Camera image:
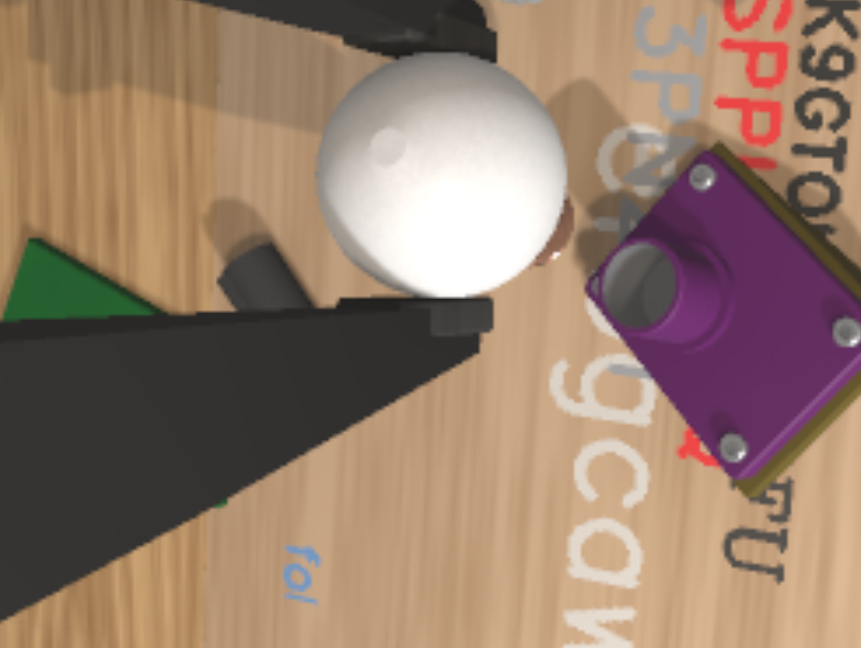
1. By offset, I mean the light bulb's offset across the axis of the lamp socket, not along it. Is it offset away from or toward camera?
Toward
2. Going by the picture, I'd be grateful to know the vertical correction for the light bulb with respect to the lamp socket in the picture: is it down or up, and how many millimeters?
Down, 6.3 mm
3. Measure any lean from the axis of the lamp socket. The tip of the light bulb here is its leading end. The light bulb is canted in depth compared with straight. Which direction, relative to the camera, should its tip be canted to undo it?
Toward the camera
